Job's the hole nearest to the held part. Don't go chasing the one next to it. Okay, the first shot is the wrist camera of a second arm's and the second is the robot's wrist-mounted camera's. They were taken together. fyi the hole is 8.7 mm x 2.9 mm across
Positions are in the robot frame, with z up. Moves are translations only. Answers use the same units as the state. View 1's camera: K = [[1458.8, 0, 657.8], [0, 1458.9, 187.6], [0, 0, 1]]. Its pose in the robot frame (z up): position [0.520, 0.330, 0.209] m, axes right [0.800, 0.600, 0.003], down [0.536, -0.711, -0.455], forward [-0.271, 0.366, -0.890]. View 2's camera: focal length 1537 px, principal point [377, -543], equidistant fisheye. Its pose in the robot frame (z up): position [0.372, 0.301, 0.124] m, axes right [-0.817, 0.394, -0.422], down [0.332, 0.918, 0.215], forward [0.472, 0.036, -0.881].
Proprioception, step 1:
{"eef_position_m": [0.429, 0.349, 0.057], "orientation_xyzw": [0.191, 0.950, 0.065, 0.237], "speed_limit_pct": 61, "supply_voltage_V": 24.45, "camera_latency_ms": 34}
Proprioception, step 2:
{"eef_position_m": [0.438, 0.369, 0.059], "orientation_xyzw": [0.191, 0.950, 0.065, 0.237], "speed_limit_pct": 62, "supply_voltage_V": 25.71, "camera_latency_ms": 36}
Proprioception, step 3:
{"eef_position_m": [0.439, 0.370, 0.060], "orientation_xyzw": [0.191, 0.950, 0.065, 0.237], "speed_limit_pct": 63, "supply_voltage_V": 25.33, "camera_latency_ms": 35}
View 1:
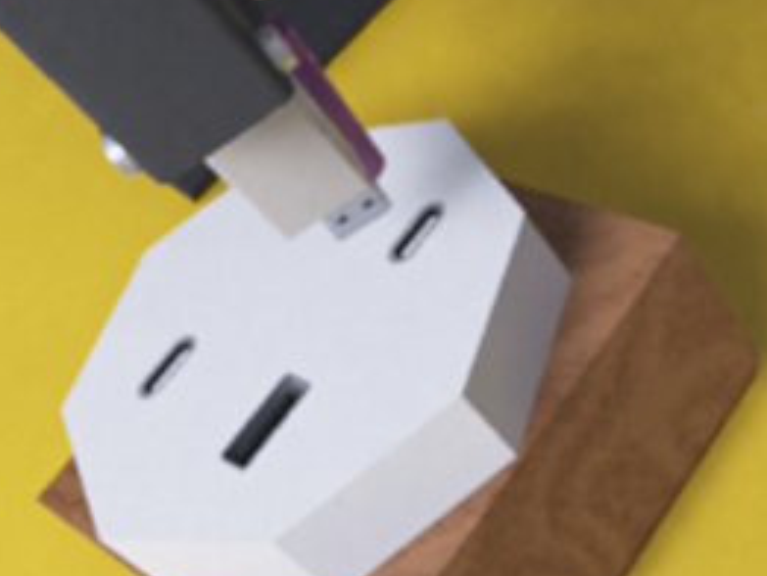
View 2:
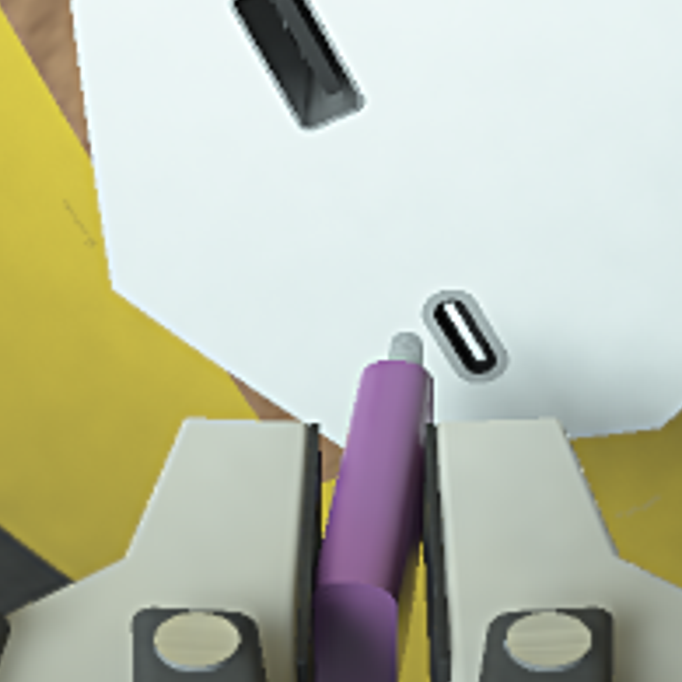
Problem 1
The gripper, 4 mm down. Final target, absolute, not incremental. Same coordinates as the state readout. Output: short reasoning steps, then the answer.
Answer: Now at [0.439, 0.370, 0.060]
Move by [0.000, 0.000, -0.004]
x: 0.439 + 0.000 = 0.439
y: 0.370 + 0.000 = 0.370
z: 0.060 - 0.004 = 0.056
So: [0.439, 0.370, 0.056]
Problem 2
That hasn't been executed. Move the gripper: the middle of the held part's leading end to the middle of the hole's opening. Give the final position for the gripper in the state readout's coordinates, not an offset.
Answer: [0.441, 0.376, 0.050]
